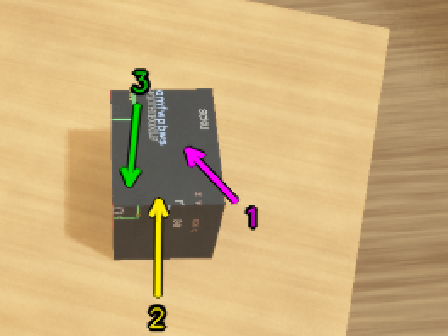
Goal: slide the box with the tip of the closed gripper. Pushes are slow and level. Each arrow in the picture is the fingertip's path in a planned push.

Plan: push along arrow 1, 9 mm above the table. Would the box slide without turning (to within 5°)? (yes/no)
no
